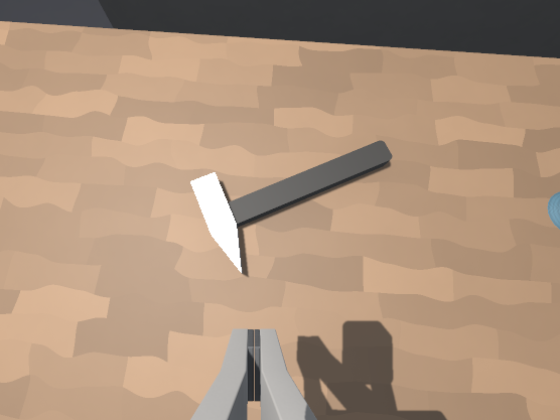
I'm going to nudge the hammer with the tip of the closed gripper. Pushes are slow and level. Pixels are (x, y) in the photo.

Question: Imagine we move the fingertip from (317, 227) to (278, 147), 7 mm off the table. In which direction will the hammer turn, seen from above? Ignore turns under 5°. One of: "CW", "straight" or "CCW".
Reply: CCW
